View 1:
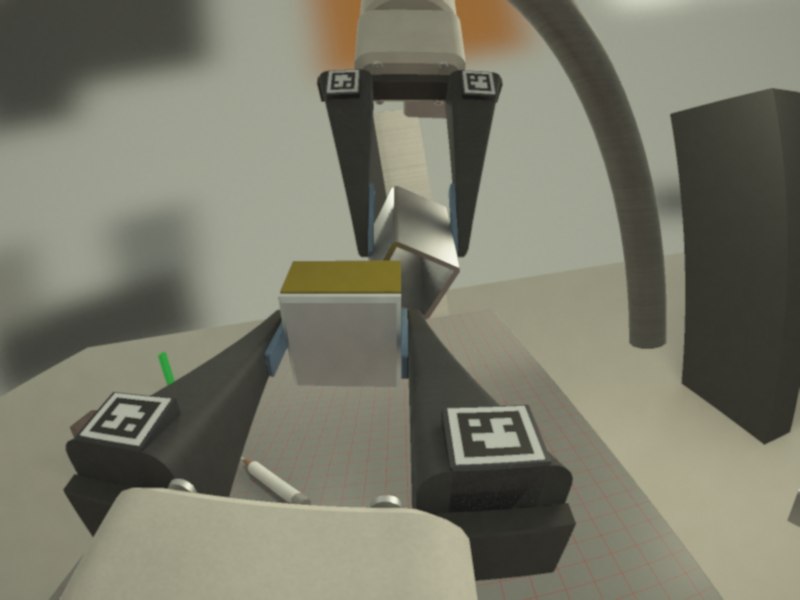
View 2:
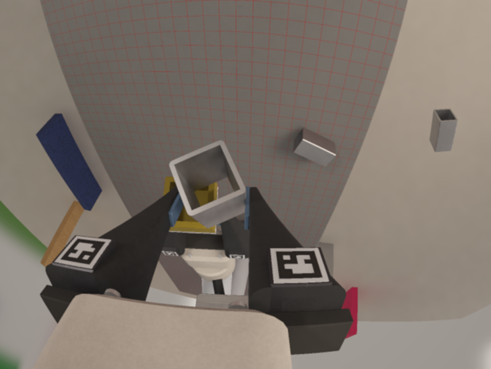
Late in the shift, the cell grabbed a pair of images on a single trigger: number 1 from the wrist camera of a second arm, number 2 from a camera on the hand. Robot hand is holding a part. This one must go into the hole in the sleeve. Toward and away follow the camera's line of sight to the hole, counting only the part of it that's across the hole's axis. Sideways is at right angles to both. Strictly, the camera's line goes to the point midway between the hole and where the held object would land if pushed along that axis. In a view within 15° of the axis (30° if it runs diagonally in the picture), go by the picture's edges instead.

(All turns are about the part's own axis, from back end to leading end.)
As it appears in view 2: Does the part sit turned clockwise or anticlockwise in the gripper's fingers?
Anticlockwise
